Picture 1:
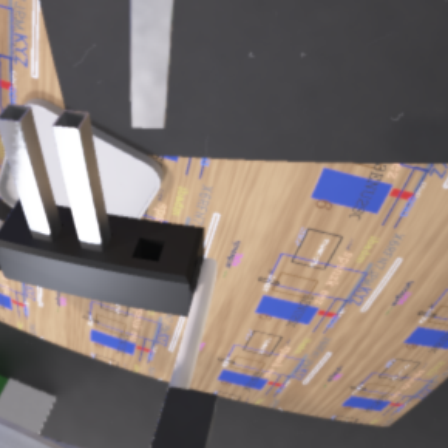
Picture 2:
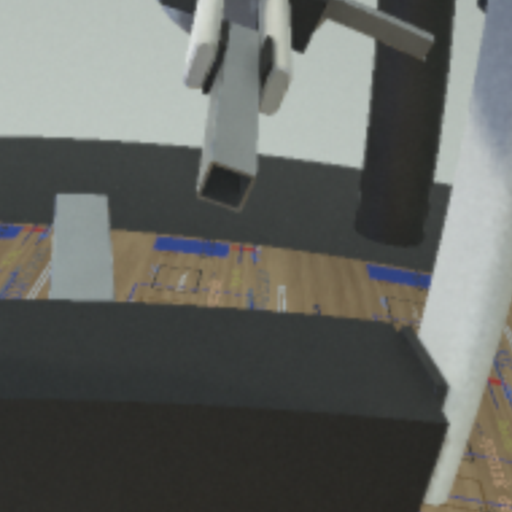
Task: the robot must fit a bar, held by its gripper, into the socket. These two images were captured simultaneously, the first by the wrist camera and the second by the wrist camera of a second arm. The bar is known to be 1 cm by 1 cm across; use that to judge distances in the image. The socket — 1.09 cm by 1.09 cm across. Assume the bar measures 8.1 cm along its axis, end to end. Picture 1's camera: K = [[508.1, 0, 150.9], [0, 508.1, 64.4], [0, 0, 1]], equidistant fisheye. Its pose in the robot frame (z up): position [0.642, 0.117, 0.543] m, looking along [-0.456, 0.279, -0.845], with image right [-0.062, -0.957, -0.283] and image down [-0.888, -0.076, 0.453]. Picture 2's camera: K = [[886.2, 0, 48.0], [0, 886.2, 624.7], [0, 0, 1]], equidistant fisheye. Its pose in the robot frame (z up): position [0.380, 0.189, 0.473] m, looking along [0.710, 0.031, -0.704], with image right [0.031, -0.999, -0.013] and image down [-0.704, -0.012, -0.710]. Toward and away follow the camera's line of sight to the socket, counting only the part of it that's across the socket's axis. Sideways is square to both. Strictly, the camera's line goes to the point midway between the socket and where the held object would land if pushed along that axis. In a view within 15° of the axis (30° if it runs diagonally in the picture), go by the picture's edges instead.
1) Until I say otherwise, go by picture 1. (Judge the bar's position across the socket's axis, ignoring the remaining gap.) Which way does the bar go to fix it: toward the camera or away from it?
Away from the camera, 7.3 mm.
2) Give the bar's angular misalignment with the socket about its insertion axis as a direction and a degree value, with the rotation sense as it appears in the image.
anticlockwise 13.4 deg
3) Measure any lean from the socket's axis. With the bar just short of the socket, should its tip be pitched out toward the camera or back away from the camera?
Out toward the camera
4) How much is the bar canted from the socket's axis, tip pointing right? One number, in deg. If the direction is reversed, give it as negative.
-4.2
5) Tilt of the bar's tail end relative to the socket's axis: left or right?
Right
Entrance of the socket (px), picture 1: (148, 249)
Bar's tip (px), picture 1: (148, 114)
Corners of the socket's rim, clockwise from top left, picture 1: (139, 237), (165, 241), (158, 261), (131, 257)
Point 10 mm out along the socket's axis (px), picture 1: (146, 233)
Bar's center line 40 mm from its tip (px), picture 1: (151, 10)
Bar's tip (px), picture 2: (225, 186)
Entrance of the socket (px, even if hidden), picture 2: (240, 381)
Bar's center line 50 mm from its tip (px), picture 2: (234, 86)
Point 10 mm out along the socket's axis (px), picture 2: (231, 346)
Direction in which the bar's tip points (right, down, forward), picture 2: [-0.19, 0.86, -0.48]
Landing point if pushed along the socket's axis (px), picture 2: (295, 352)
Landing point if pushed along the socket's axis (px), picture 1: (162, 262)
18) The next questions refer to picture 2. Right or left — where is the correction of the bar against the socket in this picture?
Left
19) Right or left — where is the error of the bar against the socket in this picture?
Right
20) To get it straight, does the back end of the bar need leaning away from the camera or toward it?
Away from the camera
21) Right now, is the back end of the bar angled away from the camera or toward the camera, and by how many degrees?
Toward the camera, 8.8 degrees
